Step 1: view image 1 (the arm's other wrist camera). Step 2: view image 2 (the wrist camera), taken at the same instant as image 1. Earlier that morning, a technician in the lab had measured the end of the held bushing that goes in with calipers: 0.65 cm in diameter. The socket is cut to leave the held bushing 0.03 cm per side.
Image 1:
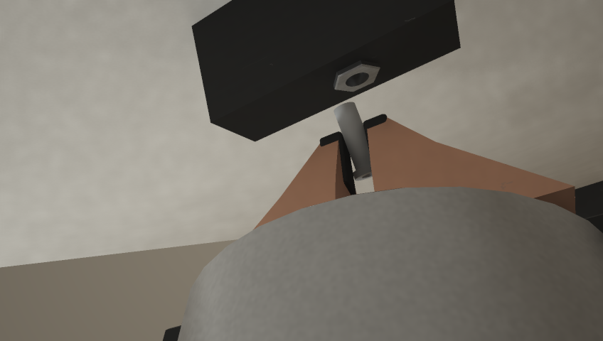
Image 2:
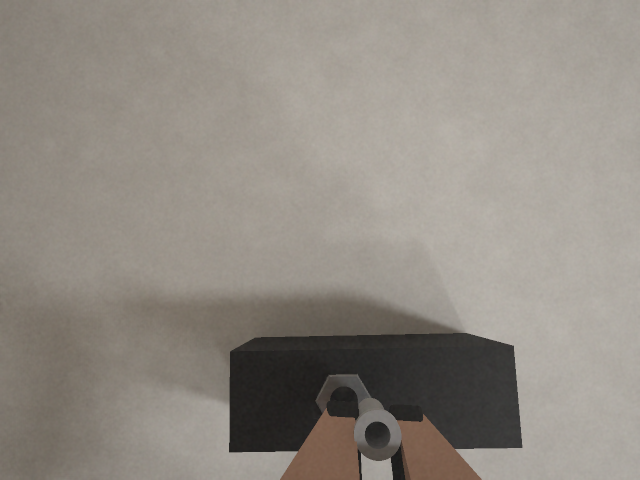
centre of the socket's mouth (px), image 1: (357, 79)
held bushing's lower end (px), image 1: (344, 107)
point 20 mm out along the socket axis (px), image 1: (378, 141)
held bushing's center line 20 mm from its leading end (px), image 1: (368, 171)
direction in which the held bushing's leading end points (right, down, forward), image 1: [-0.31, -0.92, 0.24]
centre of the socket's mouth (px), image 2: (343, 400)
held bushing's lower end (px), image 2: (370, 412)
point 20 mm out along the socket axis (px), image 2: (347, 425)
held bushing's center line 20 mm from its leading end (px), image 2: (377, 433)
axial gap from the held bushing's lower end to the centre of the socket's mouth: 6.9 mm
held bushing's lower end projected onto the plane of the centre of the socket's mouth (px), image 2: (367, 404)
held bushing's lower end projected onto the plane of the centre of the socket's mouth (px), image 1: (337, 87)

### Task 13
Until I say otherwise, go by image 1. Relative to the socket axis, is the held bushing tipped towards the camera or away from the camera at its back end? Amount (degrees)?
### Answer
away, 4°

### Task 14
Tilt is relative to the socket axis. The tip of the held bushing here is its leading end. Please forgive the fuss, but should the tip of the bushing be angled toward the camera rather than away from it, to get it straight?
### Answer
No

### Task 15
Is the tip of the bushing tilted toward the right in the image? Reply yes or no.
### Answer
no

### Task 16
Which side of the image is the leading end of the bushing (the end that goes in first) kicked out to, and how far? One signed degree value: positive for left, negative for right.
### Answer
3°

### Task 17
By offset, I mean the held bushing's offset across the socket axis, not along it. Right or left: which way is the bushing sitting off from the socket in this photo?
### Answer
left

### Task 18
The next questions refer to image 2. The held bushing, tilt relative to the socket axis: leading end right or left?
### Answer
right

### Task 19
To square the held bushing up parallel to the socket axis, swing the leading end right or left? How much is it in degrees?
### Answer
left, 2°
